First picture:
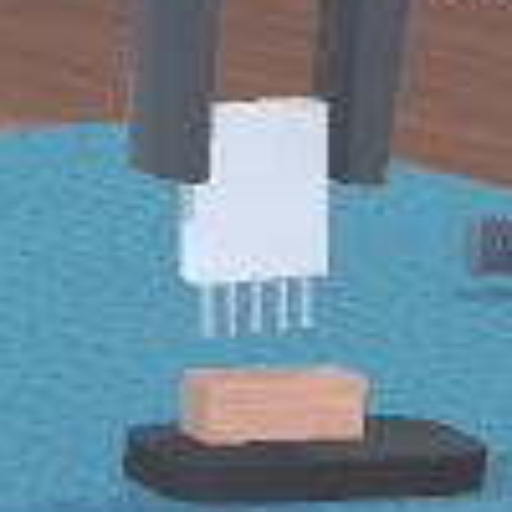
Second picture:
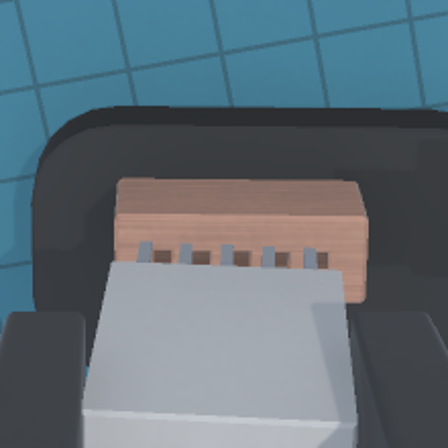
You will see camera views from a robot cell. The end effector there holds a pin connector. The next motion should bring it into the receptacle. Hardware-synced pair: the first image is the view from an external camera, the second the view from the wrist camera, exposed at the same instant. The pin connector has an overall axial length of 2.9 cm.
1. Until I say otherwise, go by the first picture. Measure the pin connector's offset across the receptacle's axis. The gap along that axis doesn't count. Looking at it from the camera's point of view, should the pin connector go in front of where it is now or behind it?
front
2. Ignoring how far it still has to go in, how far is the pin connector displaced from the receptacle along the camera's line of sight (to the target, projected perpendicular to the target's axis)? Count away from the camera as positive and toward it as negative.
+2.5 mm
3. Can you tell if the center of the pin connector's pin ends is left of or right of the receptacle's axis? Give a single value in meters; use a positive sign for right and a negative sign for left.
-0.0027
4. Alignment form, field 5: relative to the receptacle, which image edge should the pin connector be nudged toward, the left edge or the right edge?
Right edge
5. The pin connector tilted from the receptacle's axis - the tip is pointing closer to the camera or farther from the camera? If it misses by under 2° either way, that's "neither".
neither
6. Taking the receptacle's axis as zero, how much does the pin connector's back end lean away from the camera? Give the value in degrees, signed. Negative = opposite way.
-1
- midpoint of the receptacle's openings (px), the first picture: (274, 372)
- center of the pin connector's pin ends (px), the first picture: (256, 332)
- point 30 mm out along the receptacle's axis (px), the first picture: (286, 137)
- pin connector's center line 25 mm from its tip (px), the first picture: (254, 136)
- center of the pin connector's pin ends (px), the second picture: (227, 250)
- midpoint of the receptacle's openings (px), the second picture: (240, 260)
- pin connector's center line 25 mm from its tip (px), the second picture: (219, 413)
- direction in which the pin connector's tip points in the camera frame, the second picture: [0.09, -0.27, 0.96]
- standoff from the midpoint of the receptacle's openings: 0.0046 m
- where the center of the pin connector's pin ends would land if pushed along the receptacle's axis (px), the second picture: (225, 226)
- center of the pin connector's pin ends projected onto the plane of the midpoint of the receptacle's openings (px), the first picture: (254, 367)
